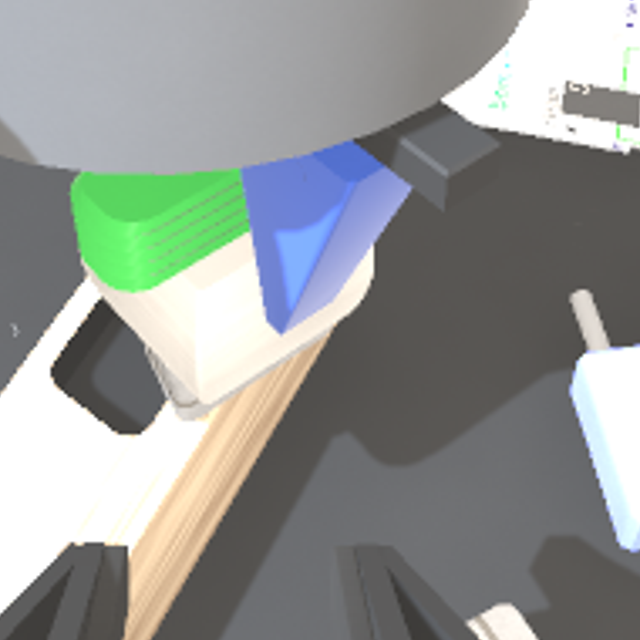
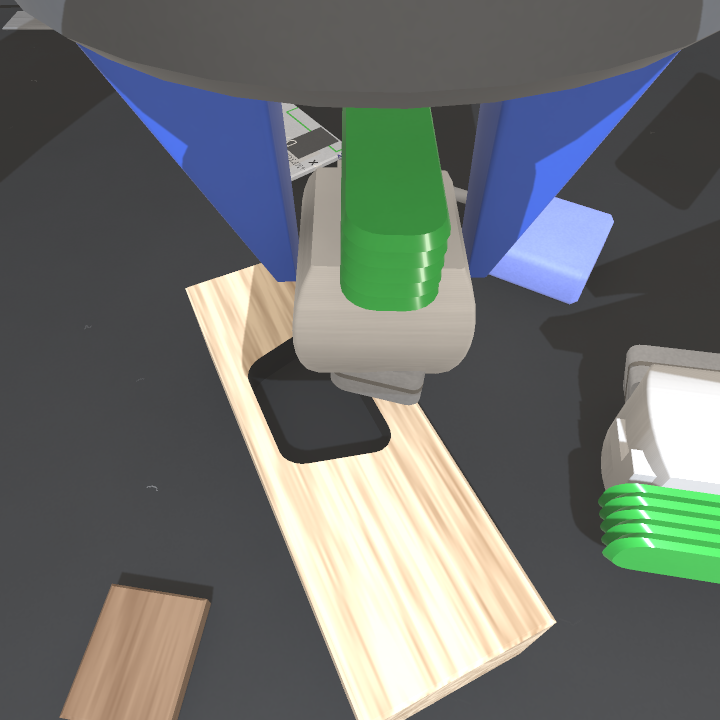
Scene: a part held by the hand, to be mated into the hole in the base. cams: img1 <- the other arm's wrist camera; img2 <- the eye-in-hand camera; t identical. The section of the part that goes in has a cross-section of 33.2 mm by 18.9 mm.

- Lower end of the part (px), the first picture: (229, 344)
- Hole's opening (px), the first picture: (136, 341)
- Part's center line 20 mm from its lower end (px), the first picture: (226, 270)
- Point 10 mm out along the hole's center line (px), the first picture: (128, 305)
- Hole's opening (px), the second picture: (312, 395)
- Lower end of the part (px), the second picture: (373, 346)
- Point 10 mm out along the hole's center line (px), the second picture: (308, 368)
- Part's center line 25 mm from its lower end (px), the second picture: (380, 264)
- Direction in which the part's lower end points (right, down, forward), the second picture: [-0.04, 0.62, 0.79]
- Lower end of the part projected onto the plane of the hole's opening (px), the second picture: (373, 354)
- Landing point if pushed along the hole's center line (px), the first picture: (230, 355)
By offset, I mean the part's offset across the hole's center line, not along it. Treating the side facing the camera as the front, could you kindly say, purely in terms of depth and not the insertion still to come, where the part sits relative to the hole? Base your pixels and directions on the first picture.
In front of it
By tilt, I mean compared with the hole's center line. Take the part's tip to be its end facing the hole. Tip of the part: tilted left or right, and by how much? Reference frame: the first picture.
Left by 3°
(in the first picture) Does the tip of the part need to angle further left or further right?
Further right
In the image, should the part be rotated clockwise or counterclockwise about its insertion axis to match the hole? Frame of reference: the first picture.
counterclockwise
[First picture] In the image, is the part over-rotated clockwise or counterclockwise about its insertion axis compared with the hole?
clockwise
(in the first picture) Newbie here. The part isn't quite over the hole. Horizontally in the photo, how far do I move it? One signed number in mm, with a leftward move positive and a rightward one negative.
+15.9 mm
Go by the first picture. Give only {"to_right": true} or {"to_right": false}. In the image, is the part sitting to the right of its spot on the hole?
{"to_right": true}
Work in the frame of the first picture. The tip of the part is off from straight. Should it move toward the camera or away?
toward
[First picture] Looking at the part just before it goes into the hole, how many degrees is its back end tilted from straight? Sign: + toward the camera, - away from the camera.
+2°
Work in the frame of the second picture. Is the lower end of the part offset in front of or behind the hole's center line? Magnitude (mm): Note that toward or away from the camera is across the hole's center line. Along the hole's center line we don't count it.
Behind, 9.9 mm
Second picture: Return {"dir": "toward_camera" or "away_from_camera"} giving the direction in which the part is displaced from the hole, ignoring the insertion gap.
{"dir": "away_from_camera"}
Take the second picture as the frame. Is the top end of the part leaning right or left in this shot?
Right.
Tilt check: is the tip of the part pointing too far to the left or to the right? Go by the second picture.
left
